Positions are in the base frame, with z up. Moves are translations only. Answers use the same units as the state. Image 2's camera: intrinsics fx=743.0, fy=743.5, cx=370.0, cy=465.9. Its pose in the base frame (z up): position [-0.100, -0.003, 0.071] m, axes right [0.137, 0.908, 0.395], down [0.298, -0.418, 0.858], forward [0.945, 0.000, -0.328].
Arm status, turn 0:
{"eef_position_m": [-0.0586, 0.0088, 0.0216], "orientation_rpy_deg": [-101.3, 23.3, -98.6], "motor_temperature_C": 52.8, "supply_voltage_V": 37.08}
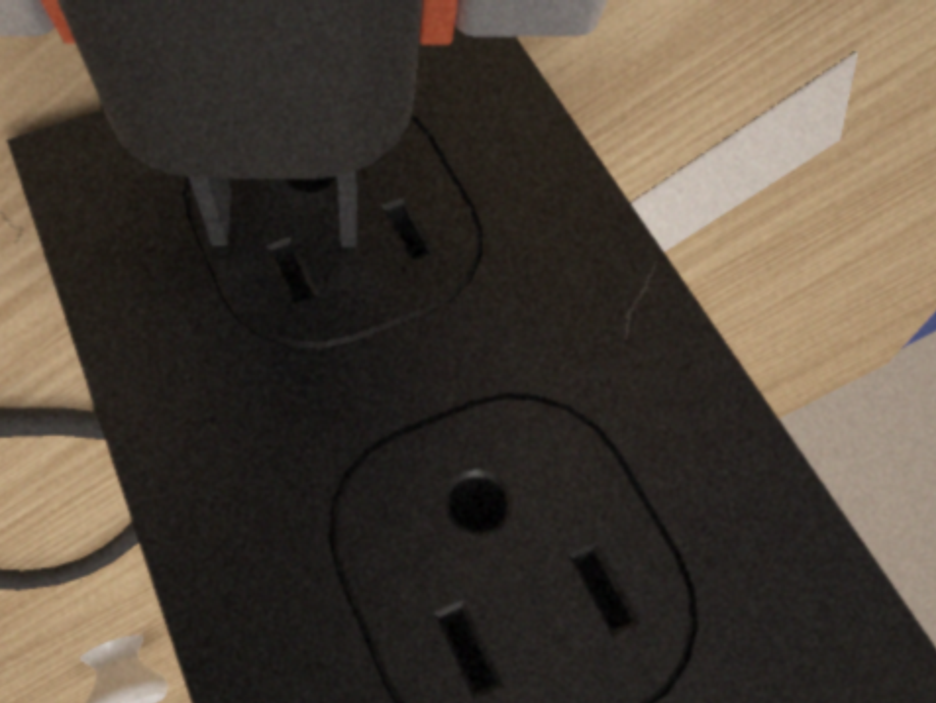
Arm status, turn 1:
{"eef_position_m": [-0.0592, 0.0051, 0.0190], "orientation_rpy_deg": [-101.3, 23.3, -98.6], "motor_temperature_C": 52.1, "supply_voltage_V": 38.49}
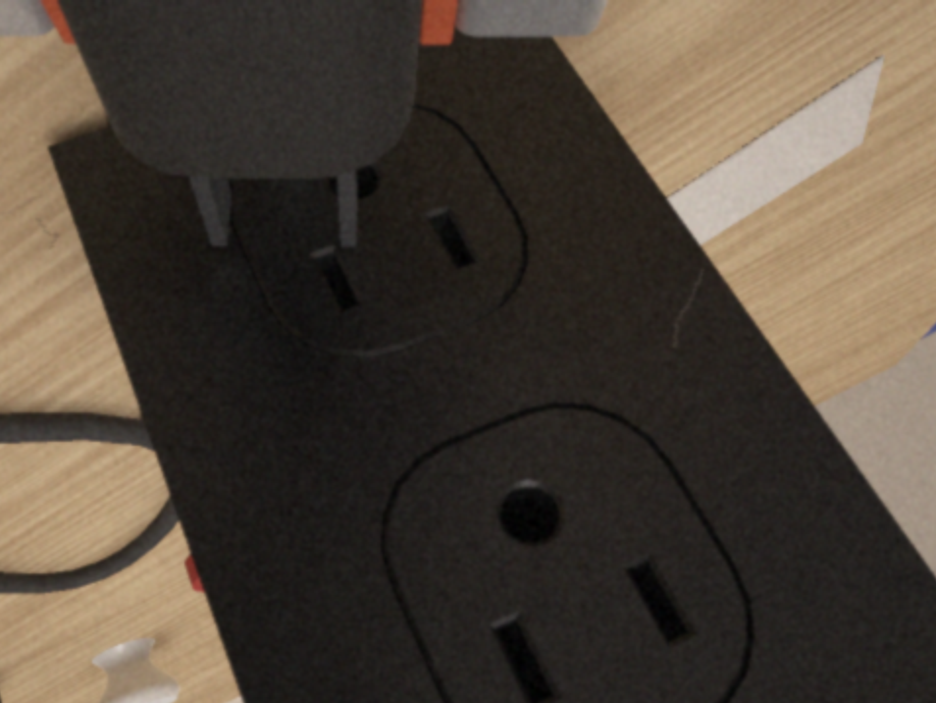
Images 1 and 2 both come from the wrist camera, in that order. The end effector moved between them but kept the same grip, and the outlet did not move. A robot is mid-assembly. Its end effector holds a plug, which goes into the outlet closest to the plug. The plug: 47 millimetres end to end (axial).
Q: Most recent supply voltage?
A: 38.49 V
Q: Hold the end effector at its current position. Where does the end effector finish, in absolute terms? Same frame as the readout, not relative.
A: [-0.0592, 0.0051, 0.0190]
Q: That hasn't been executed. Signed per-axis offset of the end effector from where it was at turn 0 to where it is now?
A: [-0.0006, -0.0037, -0.0026]
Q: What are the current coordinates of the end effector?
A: [-0.0592, 0.0051, 0.0190]
